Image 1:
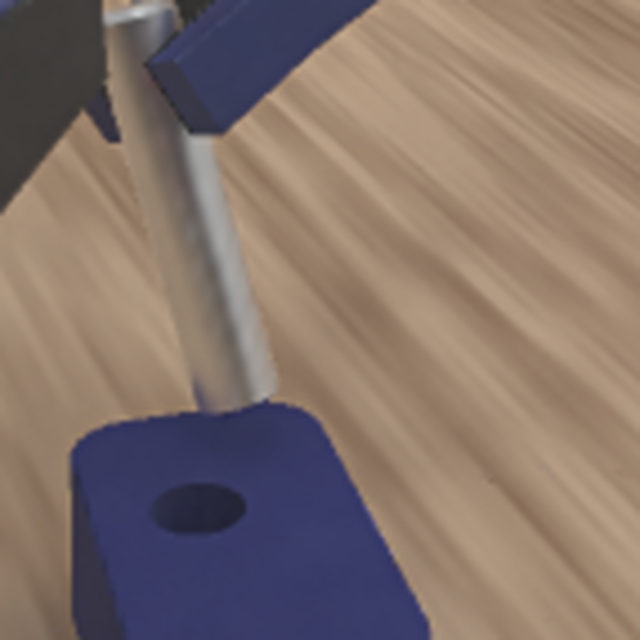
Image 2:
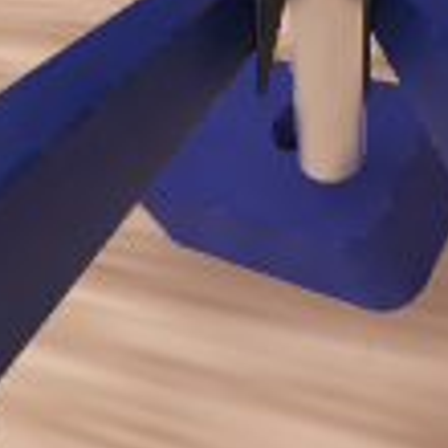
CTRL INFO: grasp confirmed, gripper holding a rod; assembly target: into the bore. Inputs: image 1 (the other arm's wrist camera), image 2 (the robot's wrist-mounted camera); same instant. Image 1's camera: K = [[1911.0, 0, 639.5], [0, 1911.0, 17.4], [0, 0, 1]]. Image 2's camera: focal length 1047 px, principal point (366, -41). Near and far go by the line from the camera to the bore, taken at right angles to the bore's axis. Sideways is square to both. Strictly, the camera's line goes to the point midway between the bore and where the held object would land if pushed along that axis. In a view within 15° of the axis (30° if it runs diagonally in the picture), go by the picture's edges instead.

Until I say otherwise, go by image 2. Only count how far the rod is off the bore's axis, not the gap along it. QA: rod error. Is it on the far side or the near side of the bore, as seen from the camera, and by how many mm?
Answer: Near side, 15.6 mm

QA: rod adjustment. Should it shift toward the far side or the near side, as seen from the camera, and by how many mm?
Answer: Far side, 15.6 mm

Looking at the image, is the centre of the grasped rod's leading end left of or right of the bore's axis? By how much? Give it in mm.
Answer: Right, 1.0 mm
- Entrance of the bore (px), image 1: (198, 508)
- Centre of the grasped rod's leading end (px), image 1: (241, 404)
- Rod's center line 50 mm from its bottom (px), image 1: (135, 23)
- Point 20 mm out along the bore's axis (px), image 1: (200, 358)
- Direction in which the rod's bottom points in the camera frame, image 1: [0.23, 0.96, 0.15]
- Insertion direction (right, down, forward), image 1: [-0.08, 0.95, 0.30]
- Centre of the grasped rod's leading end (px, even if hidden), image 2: (330, 159)
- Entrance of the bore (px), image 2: (301, 123)
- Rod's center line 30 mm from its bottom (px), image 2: (326, 21)
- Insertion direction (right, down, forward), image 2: [0.33, 0.69, 0.64]
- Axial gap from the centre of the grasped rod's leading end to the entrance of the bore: 5.5 mm
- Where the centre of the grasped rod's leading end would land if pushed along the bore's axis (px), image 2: (342, 178)
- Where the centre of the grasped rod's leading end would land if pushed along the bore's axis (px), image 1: (240, 443)
